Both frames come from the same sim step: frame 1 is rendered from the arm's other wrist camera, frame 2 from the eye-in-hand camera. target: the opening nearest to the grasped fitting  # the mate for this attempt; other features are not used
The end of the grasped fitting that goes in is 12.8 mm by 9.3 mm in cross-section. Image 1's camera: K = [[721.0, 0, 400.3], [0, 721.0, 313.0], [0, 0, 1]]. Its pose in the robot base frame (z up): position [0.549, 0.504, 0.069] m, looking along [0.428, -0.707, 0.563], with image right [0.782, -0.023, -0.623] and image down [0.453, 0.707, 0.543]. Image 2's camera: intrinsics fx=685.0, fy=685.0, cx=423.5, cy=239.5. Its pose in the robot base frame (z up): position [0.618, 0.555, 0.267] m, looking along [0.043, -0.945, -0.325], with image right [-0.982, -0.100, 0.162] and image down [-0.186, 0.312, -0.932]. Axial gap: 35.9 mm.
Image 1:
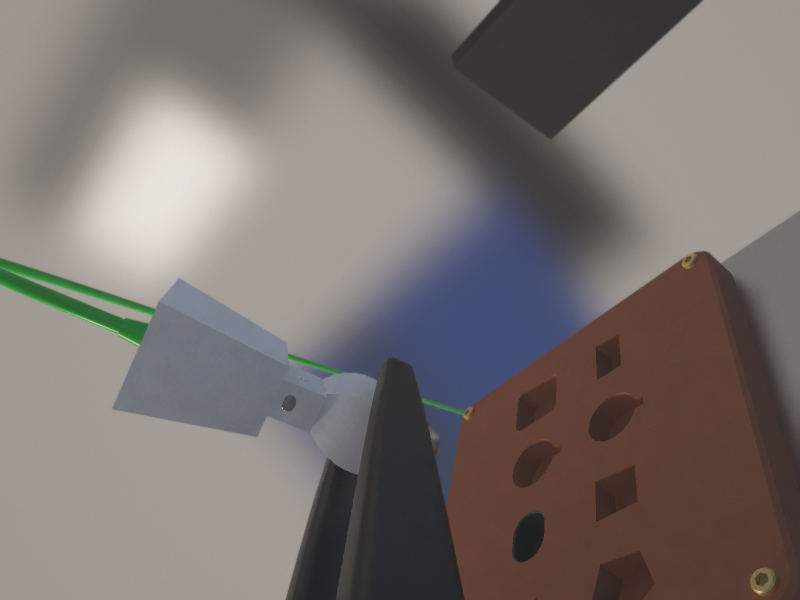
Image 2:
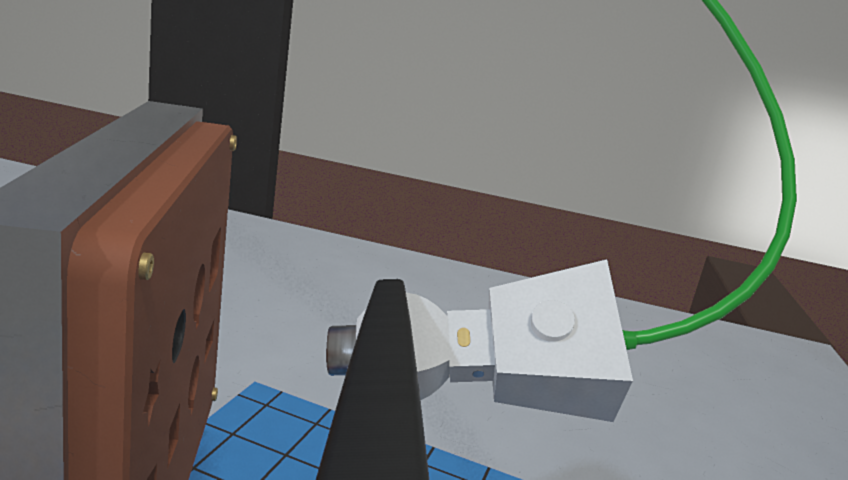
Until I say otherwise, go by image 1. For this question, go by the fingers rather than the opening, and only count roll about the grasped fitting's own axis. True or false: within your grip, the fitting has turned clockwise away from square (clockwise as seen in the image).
False
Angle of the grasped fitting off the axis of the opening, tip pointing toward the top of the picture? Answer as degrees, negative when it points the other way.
13
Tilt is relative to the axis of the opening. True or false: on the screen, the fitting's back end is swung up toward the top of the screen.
False
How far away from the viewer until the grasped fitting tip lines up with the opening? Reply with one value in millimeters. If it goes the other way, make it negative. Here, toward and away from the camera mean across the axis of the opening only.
-1
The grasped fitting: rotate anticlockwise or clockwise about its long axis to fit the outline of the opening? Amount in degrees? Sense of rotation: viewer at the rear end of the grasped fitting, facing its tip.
34 degrees clockwise
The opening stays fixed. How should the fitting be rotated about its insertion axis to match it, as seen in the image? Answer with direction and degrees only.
clockwise 34 degrees
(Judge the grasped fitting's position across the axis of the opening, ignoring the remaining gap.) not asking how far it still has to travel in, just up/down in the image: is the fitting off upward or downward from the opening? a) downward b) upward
b
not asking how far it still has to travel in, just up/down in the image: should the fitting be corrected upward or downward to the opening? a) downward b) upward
a
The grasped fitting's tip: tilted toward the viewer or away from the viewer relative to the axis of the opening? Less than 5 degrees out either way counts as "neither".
neither
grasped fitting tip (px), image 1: [428, 449]
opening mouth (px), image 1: [528, 535]
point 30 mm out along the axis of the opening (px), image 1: [440, 473]
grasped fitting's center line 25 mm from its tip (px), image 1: [335, 411]
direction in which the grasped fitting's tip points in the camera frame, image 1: [0.89, 0.39, 0.24]
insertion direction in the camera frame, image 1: [0.76, 0.59, 0.27]
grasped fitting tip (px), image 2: [329, 350]
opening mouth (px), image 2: [179, 335]
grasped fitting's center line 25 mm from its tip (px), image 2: [428, 347]
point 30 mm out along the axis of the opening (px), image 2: [305, 347]
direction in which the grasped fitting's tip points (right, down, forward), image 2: [-1.00, 0.04, 0.02]
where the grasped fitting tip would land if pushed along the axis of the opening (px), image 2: [181, 337]
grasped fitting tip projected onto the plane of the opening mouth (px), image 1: [533, 525]
